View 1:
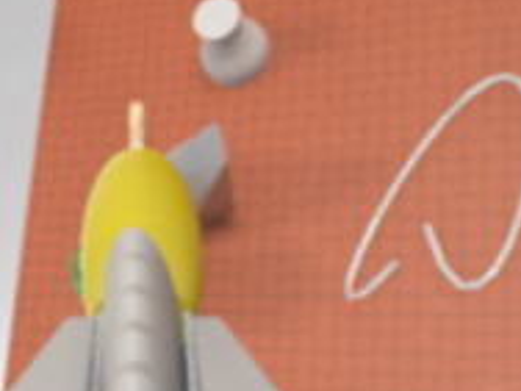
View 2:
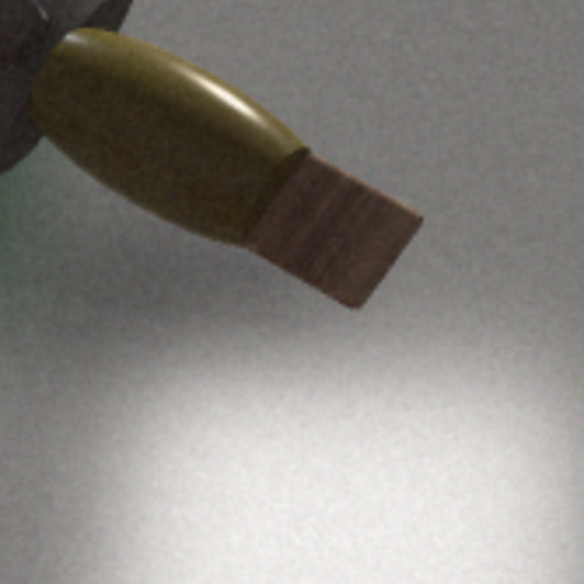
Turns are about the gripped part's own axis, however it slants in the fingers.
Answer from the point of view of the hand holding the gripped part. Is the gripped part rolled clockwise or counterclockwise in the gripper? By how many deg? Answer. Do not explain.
Counterclockwise, 5°

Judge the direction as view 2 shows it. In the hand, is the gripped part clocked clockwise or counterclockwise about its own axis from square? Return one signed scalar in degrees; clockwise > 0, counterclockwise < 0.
+5

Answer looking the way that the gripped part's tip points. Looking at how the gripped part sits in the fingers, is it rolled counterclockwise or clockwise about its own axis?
Counterclockwise
